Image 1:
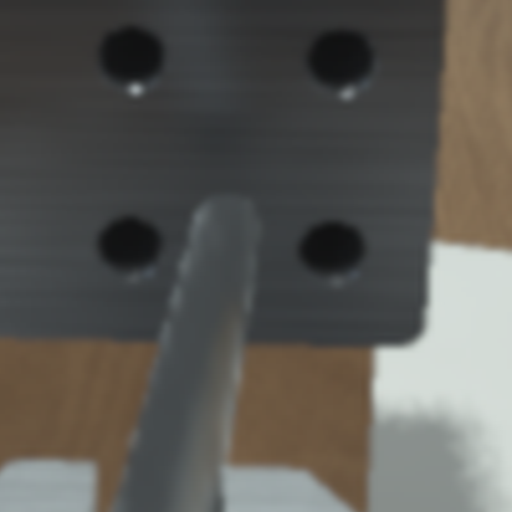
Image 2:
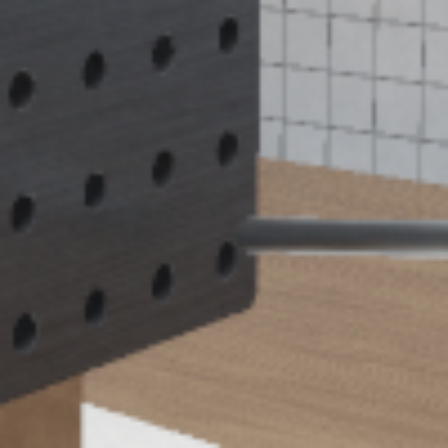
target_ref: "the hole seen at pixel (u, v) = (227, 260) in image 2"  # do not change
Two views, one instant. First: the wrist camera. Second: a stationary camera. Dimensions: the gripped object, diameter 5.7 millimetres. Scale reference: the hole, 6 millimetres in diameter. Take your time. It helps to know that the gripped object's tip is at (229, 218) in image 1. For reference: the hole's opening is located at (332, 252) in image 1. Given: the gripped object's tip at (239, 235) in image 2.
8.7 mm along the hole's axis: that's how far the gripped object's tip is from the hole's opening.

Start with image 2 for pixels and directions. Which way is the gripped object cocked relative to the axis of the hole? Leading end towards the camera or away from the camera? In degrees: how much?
Away, 8°

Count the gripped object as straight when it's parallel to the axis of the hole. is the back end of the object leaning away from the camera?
no

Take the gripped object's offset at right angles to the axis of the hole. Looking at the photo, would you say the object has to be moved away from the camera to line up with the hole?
Yes

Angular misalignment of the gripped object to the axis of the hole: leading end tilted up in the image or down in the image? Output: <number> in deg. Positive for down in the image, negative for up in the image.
+6

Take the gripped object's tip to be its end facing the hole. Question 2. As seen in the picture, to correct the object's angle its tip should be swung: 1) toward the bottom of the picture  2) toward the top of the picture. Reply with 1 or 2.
2
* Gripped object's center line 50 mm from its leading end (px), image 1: (170, 491)
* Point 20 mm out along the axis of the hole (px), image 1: (359, 365)
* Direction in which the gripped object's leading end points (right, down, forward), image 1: [0.17, -0.14, 0.97]
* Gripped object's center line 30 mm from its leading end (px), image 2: (391, 237)
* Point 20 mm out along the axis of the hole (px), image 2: (333, 276)
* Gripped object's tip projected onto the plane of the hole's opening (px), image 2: (194, 228)
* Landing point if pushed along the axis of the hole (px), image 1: (225, 176)

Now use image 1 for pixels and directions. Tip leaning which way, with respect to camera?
Away from the camera.
